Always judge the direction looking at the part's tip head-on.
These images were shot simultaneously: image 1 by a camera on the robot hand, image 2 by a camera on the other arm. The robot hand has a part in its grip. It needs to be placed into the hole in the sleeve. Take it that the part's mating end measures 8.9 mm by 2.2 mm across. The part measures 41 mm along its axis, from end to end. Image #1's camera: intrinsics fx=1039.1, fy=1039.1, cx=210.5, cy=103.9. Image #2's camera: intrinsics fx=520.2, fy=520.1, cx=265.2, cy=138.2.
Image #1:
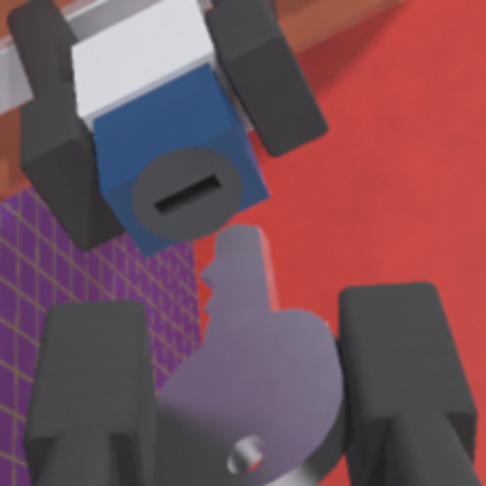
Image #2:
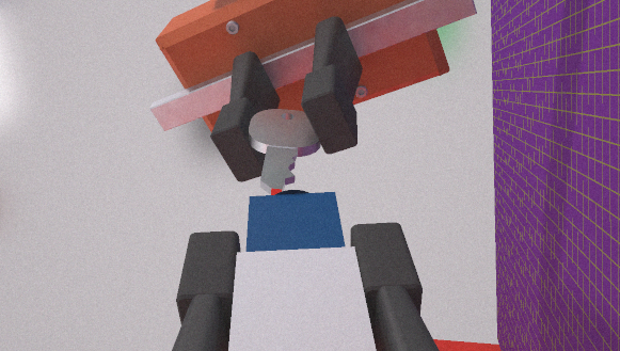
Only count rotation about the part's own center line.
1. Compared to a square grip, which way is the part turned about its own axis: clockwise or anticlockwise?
clockwise
